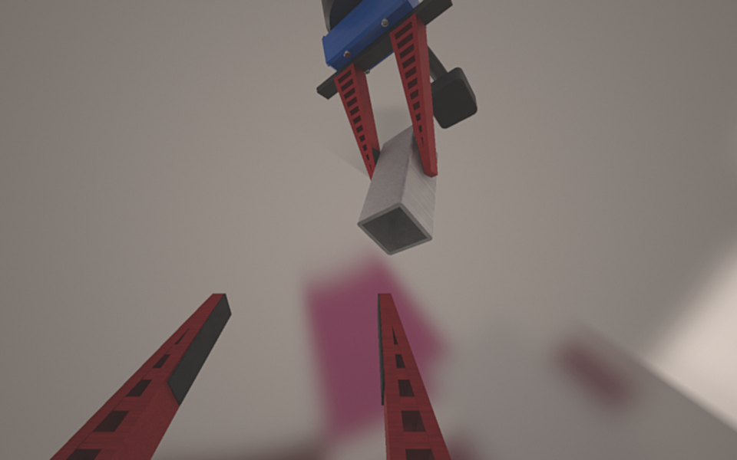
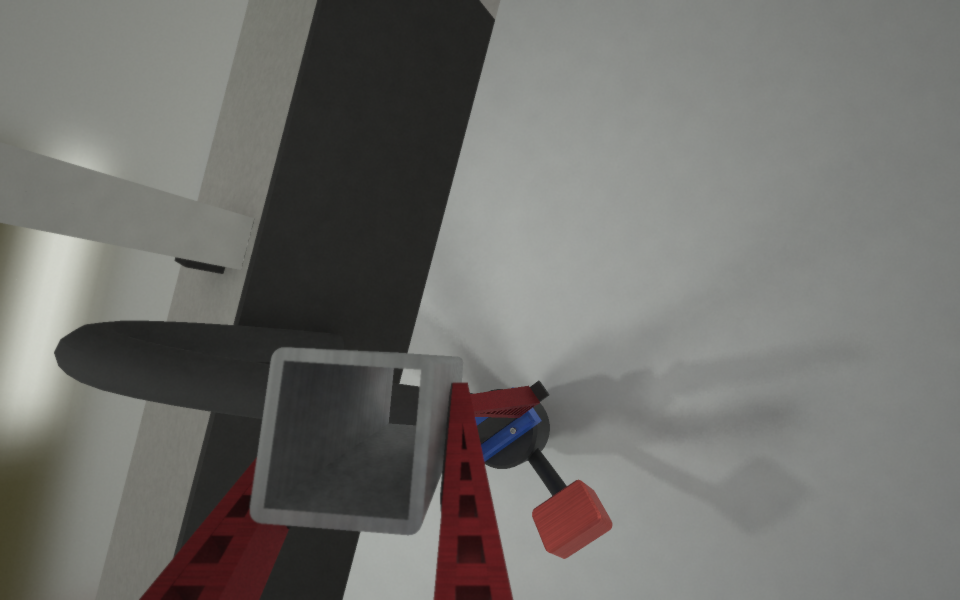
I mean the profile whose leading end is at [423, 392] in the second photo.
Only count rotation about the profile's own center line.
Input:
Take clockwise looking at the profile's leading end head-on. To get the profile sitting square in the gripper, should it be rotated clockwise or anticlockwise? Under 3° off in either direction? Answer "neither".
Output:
clockwise
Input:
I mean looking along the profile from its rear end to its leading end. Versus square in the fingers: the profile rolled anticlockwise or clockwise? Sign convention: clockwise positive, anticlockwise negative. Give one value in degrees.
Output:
4
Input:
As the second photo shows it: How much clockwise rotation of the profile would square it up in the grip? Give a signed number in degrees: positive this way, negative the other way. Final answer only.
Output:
-4
